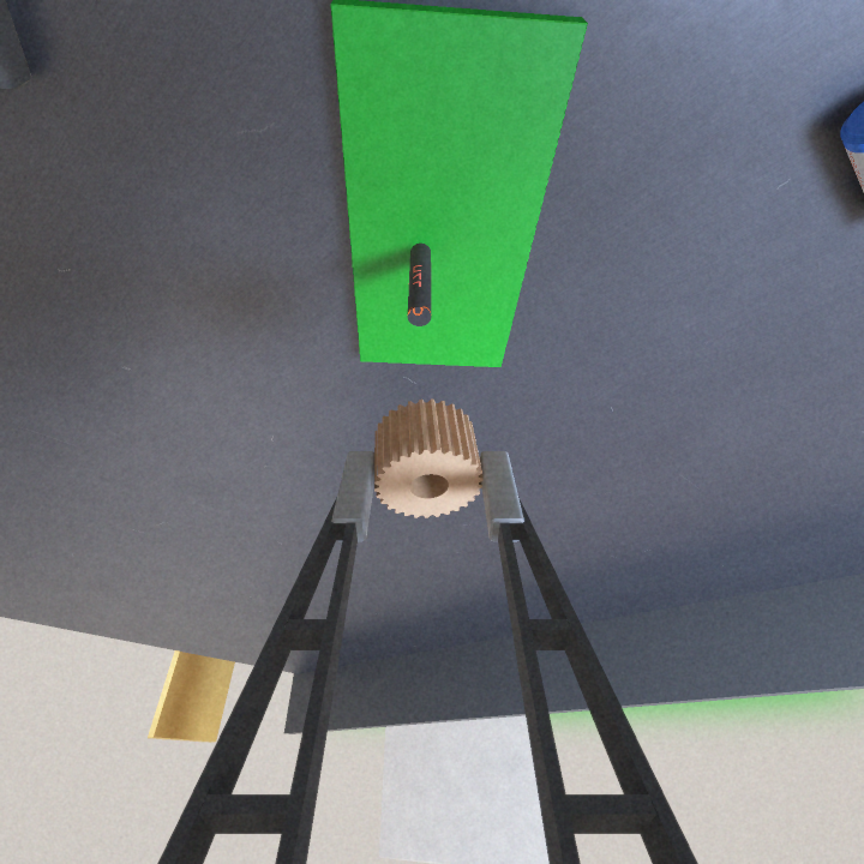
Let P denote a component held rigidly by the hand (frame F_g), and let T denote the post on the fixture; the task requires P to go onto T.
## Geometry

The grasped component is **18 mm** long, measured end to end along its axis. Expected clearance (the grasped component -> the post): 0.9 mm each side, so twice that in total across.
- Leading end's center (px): (424, 436)
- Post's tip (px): (419, 316)
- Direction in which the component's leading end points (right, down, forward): [-0.08, -0.70, 0.71]
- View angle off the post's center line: 38 deg
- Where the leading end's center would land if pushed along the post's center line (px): (425, 323)
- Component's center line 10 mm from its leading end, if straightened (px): (424, 465)

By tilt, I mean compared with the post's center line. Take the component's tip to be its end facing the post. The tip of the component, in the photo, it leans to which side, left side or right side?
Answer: left

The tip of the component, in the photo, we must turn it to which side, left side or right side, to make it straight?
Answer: right

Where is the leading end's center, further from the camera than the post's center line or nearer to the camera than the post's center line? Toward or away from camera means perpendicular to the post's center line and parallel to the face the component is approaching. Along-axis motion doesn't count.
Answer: Further

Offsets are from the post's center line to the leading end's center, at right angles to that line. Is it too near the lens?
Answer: No

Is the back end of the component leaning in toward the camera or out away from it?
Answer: toward

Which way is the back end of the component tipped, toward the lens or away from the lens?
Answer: Toward the lens
